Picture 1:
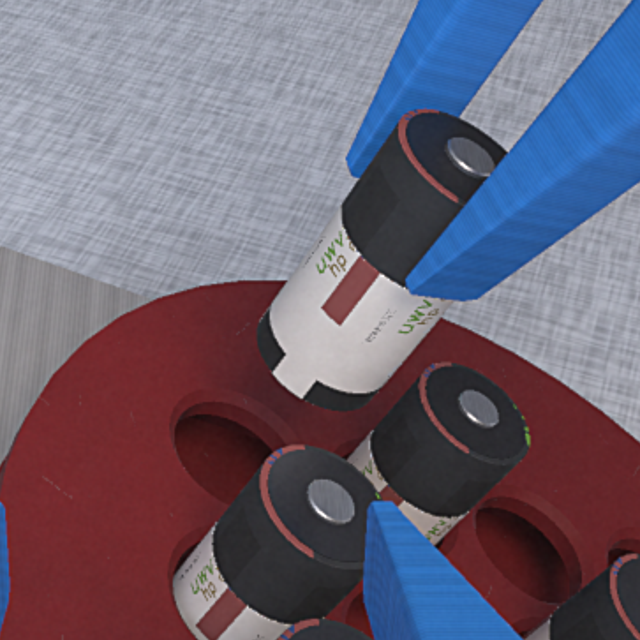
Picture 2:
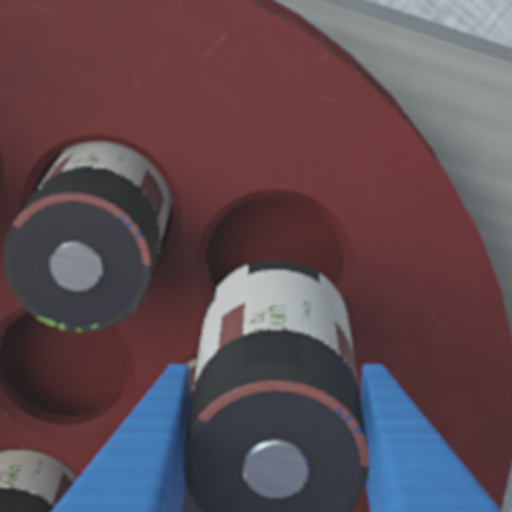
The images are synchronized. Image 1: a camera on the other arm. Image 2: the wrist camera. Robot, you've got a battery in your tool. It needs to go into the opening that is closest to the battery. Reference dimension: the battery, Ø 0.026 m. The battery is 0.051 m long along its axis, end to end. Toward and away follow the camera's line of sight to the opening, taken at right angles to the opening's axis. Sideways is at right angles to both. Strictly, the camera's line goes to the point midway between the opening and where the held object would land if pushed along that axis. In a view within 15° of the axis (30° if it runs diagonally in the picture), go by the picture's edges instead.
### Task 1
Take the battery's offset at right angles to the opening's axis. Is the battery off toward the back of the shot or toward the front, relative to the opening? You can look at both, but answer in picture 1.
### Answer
Toward the back
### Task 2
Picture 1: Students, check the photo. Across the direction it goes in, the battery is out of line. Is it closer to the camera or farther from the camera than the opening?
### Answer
Farther
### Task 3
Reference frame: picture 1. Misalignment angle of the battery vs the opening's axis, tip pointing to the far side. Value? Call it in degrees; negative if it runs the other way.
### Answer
+1
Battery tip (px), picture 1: (315, 359)
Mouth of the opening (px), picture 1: (241, 449)
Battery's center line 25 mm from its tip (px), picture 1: (385, 267)
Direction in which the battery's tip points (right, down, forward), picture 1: [-0.41, 0.59, 0.70]
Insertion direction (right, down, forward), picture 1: [-0.41, 0.59, 0.69]
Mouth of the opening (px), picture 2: (274, 266)
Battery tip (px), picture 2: (276, 326)
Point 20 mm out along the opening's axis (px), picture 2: (275, 302)
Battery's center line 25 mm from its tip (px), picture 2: (276, 387)
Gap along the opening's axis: 28.6 mm
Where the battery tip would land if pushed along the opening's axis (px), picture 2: (275, 272)
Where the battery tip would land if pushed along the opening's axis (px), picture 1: (246, 449)
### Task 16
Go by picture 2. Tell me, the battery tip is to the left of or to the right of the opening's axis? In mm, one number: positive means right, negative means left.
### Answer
+0.1
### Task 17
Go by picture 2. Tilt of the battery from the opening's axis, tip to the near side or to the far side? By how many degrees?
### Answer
0°
